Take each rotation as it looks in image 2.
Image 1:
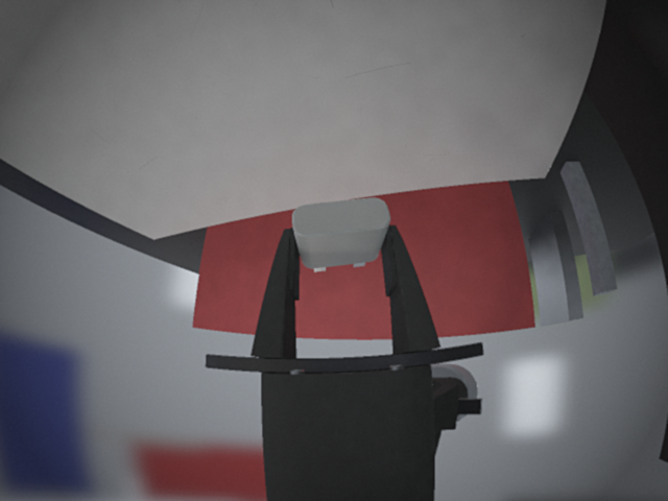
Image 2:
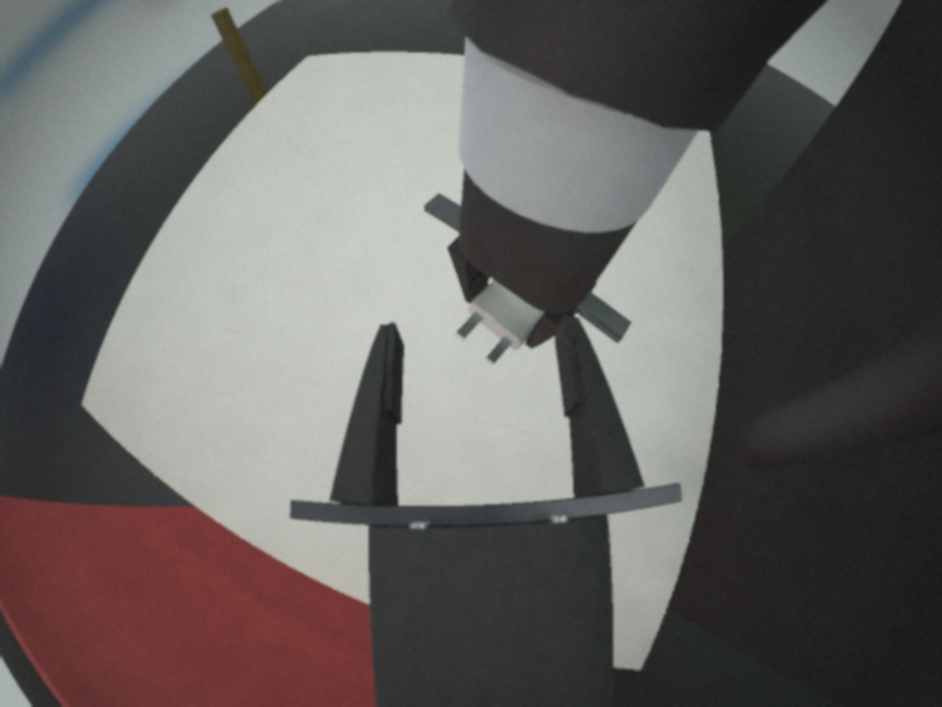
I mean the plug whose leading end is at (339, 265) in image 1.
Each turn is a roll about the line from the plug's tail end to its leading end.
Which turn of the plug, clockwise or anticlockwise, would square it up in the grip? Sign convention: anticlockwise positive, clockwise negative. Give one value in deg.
5.6
